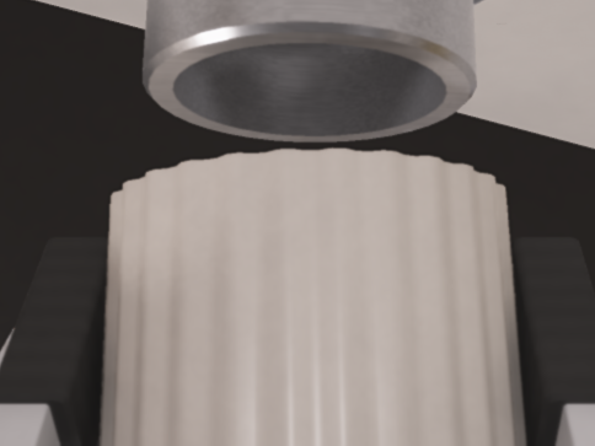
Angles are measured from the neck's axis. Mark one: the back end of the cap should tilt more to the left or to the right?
left
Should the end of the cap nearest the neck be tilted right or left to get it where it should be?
right
